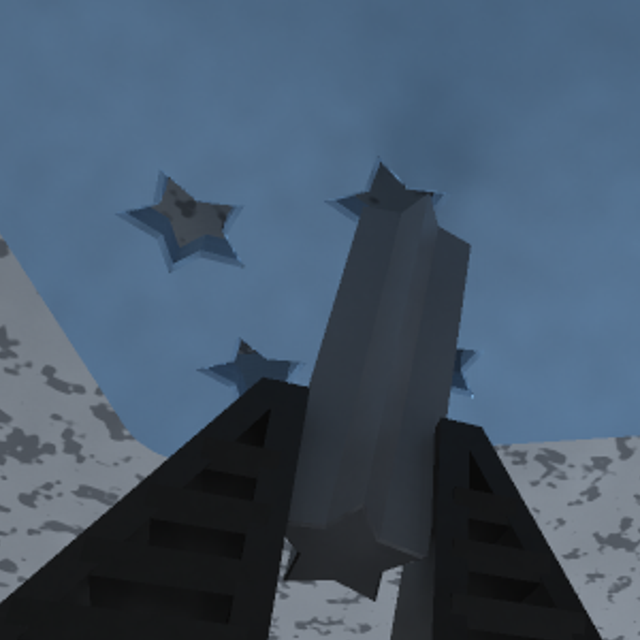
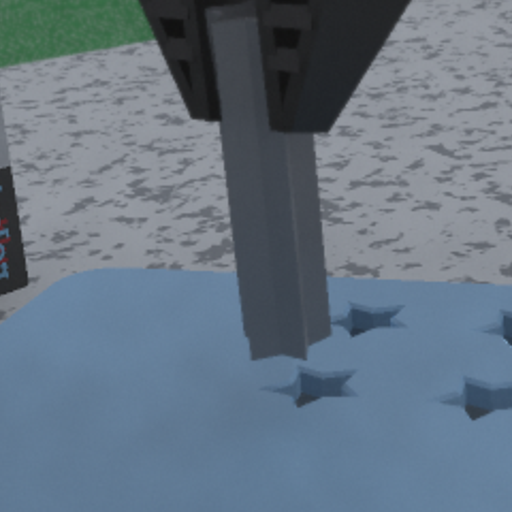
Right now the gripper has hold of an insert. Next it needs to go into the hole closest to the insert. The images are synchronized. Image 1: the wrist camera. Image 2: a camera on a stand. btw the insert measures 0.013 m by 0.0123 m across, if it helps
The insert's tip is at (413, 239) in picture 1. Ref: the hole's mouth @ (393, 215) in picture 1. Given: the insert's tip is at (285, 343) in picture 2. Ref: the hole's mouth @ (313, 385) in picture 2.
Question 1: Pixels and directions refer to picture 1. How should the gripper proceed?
Tilt the insert's rear end 2° to the right and 4° away from the viewer, pivoting on its tip. Twist it 27° anticlockwise, as seen from its rear end. Shift the insert 2.8 mm to the left and 2.2 mm away from the viewer. Then guide it straight in.
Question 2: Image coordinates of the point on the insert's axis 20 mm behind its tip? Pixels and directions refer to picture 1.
(390, 341)
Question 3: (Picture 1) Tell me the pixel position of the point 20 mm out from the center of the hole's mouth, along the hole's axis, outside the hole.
(375, 320)
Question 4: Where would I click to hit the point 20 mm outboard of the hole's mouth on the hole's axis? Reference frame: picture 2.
(303, 256)
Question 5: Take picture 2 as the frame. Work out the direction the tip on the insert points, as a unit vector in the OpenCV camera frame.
[0.08, 0.88, 0.46]
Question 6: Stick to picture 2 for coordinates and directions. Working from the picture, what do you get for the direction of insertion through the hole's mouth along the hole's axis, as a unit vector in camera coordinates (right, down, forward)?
[0.07, 0.92, 0.38]
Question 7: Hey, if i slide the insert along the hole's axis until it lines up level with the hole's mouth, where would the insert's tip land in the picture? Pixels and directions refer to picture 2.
(289, 387)
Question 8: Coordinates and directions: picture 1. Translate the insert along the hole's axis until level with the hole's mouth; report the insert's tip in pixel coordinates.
(418, 205)
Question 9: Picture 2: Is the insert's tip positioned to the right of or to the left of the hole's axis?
left
